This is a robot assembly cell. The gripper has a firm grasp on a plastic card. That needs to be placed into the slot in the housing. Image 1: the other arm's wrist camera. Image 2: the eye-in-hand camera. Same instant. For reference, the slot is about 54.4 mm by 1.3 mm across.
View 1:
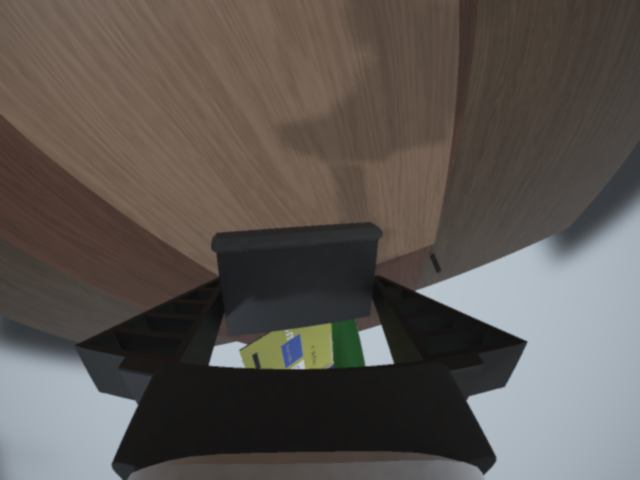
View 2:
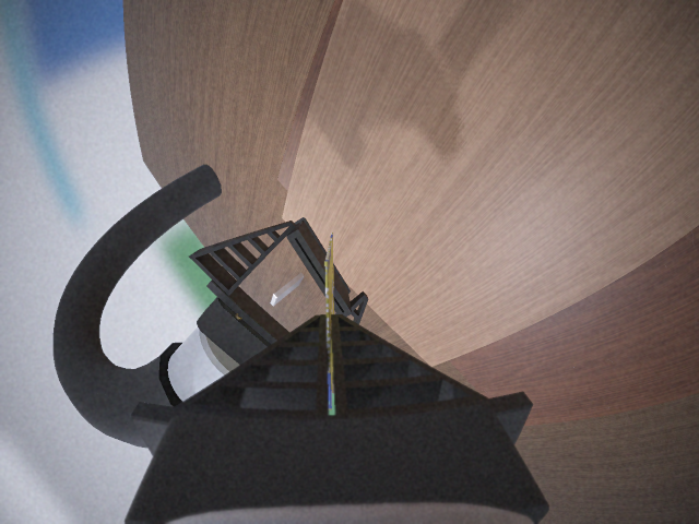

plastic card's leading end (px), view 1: (288, 320)
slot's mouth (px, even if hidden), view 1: (300, 321)
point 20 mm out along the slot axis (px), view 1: (301, 356)
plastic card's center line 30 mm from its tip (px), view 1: (296, 365)
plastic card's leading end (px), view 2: (332, 278)
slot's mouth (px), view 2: (320, 276)
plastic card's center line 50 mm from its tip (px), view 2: (330, 307)
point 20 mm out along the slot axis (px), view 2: (319, 289)
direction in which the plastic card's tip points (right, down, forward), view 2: [-0.03, -0.19, 0.98]
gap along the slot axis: 2.6 mm
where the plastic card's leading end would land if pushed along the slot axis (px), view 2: (332, 277)
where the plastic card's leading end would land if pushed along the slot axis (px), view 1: (288, 315)

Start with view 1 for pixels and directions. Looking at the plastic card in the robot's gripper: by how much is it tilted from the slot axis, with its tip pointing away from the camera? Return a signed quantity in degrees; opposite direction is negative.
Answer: -2

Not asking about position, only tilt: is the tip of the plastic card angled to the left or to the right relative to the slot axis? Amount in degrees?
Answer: left, 5°

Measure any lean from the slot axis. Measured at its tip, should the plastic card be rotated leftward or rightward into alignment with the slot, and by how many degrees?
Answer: Rightward, 5°

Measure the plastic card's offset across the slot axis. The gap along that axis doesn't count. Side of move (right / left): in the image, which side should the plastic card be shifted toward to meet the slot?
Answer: Right

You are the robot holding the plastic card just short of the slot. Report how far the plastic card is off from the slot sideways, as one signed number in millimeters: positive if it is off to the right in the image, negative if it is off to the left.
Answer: -5.2 mm

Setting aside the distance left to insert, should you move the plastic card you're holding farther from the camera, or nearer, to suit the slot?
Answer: Nearer

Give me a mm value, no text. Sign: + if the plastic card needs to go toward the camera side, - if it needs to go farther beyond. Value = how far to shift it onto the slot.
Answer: 5.2

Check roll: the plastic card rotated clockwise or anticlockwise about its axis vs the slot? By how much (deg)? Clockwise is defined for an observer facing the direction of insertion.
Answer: clockwise, 30°

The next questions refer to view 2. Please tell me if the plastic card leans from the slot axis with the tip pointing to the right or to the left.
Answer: right
